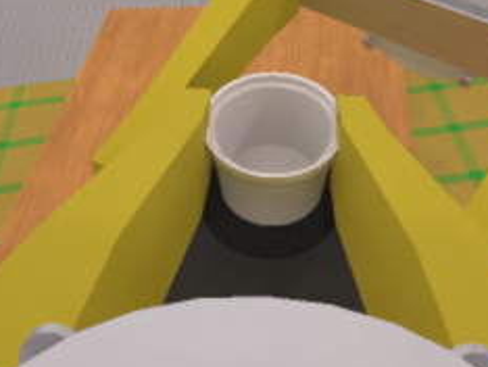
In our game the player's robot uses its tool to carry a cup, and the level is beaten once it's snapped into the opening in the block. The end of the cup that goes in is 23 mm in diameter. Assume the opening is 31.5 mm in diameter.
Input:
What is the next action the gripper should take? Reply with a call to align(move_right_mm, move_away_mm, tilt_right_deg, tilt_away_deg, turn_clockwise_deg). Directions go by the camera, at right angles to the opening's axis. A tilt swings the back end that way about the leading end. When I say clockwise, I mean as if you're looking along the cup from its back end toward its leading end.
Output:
align(-0.2, -2.7, 0, 0, 0)

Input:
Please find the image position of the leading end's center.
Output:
(271, 182)

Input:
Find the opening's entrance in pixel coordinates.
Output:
(270, 198)

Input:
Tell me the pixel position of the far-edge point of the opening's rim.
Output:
(272, 145)

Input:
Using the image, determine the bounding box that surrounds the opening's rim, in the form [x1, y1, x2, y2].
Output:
[199, 145, 339, 259]

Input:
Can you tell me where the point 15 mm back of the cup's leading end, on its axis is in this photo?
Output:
(273, 137)

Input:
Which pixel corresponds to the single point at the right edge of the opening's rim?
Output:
(340, 200)

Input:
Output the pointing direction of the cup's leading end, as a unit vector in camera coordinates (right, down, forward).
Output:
[-0.02, 0.79, 0.61]

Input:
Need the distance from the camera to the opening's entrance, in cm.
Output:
17.2 cm

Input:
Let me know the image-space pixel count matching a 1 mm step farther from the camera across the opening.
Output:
3.6

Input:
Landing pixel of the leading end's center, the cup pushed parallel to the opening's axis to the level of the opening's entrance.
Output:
(271, 188)

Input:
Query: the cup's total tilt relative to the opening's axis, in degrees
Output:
0.4
